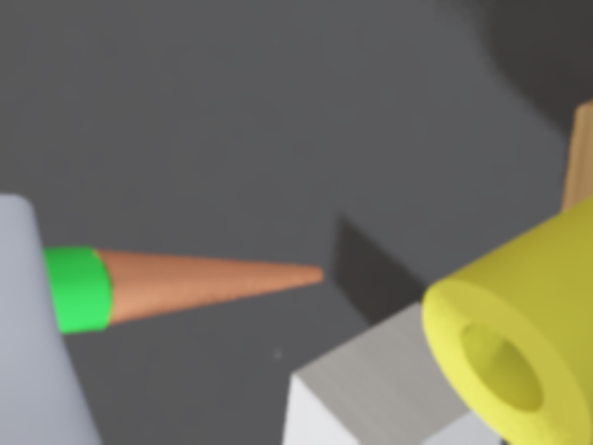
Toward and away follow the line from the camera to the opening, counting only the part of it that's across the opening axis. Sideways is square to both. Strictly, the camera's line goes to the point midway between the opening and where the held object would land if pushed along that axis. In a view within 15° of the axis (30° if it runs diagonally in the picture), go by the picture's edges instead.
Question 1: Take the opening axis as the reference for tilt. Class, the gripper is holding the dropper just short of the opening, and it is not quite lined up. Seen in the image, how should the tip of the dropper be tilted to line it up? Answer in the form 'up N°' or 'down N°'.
up 15°
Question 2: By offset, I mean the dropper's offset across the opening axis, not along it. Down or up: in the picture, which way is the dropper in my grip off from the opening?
up
